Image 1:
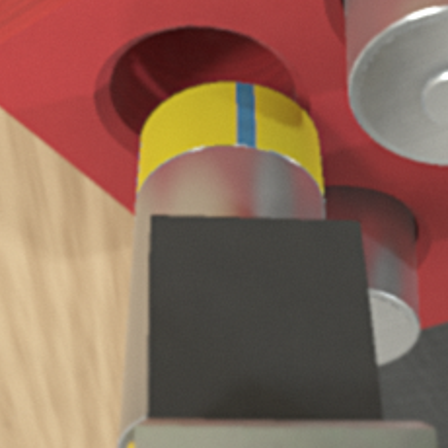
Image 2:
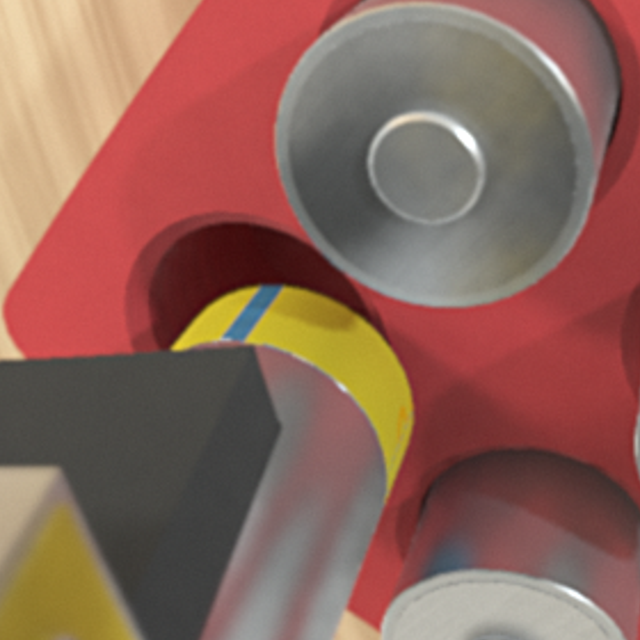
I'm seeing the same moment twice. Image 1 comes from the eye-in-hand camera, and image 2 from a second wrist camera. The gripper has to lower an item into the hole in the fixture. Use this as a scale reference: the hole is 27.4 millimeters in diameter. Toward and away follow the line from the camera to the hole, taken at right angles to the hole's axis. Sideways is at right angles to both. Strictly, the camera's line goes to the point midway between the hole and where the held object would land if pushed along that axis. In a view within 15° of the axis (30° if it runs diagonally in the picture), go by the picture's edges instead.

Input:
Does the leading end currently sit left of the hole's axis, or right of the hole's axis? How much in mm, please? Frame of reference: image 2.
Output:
6.7 mm right
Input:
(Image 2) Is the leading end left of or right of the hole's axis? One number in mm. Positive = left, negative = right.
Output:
-6.7
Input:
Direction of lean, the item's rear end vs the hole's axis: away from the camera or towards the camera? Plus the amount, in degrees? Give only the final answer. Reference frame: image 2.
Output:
5° towards
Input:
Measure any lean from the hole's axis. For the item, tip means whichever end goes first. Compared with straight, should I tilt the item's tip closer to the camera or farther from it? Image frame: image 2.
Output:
Closer to the camera.
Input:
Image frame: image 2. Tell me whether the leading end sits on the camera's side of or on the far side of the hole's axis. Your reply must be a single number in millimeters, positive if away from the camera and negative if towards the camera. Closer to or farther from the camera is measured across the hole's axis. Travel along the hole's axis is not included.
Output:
0.4
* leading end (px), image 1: (229, 147)
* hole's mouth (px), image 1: (201, 106)
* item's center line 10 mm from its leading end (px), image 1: (229, 198)
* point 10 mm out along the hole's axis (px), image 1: (196, 158)
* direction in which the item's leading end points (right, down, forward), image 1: [0.06, -0.82, 0.57]
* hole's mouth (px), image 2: (253, 343)
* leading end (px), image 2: (293, 396)
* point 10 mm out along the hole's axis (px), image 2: (218, 393)
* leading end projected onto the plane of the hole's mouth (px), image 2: (303, 380)
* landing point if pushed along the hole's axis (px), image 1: (230, 131)
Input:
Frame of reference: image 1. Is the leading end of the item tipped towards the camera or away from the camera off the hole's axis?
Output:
away
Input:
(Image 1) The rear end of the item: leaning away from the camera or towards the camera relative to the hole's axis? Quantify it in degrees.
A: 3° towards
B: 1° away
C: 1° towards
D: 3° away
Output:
A
